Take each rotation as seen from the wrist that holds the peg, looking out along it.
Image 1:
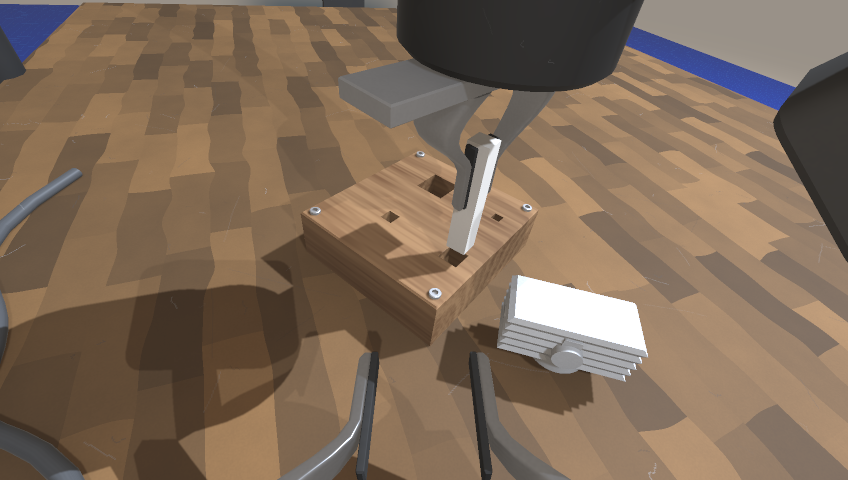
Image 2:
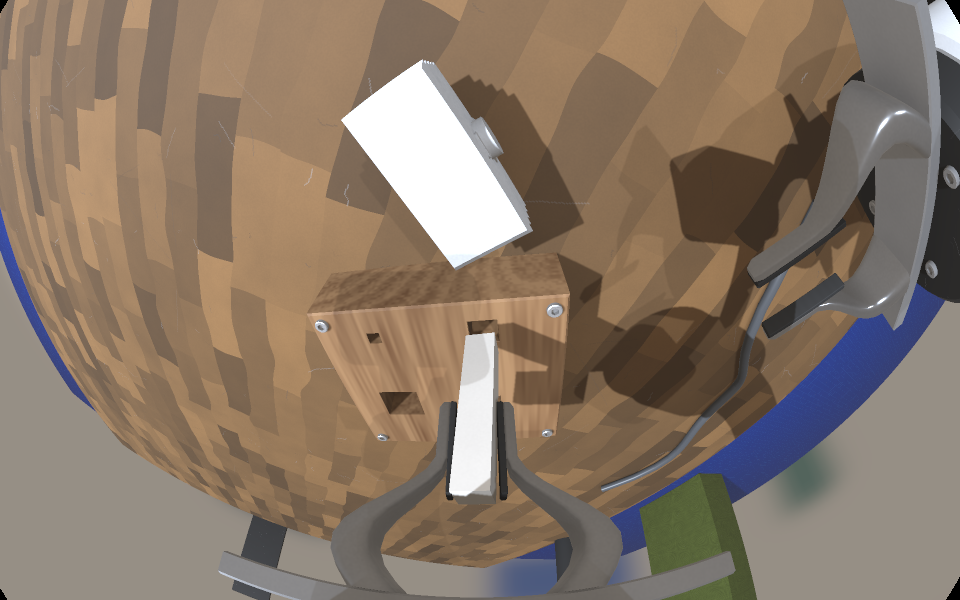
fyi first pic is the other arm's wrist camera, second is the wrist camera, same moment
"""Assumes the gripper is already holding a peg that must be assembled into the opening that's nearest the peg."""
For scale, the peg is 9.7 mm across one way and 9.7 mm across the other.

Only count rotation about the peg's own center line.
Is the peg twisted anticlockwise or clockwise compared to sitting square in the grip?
anticlockwise
